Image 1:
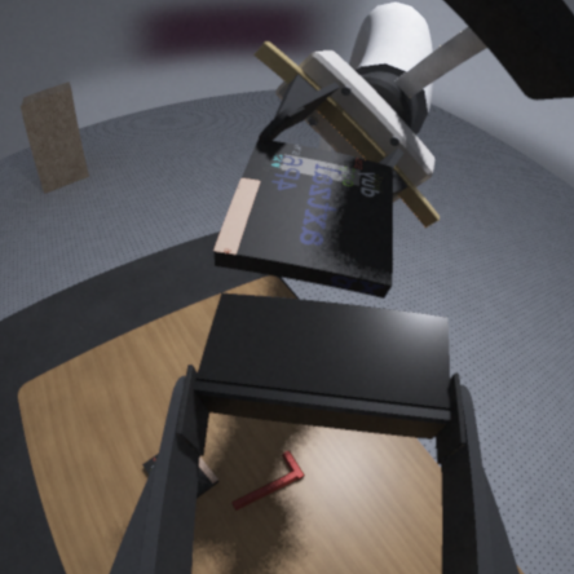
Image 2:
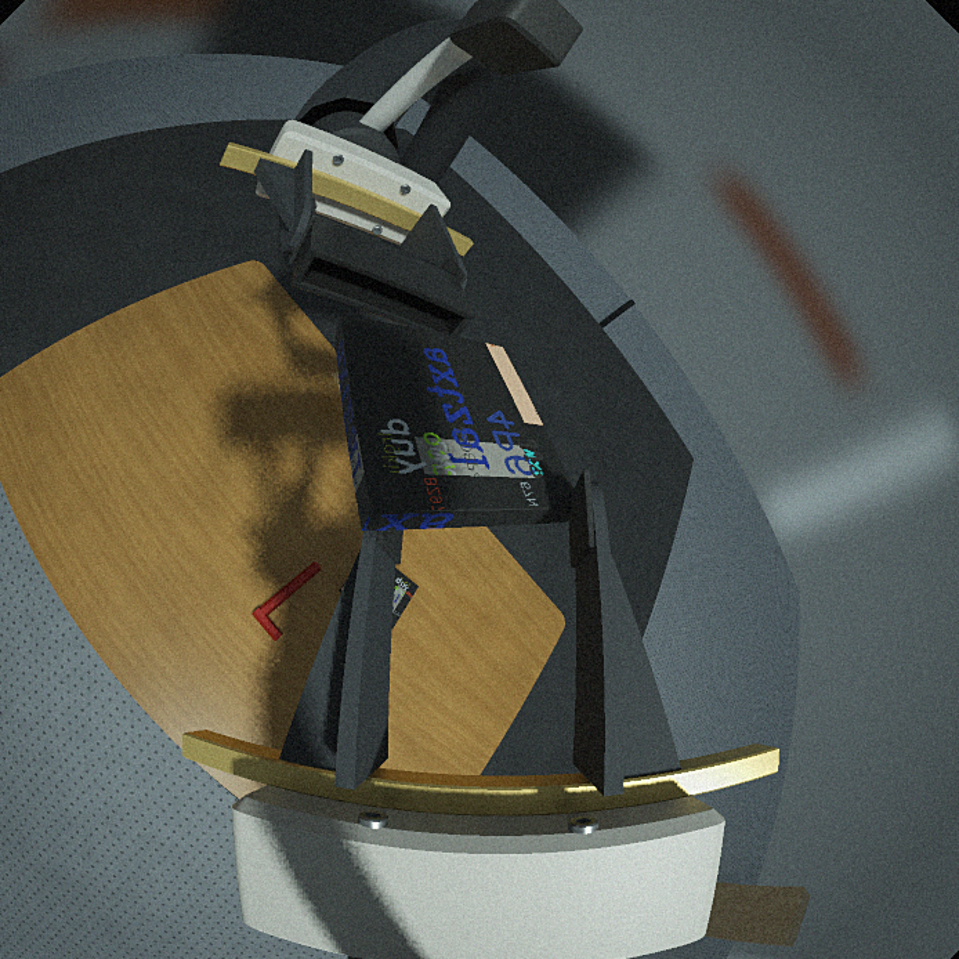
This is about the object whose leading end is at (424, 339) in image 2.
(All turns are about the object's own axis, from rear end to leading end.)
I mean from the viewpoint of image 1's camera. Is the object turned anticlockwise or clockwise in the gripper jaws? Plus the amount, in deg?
29 deg anticlockwise
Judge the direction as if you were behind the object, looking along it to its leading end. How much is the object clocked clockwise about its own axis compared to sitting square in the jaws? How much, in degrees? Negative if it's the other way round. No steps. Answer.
+29
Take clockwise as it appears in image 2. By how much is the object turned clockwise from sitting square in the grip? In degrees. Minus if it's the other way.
+29
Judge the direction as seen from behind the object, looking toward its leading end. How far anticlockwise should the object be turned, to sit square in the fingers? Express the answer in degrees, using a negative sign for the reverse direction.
+29
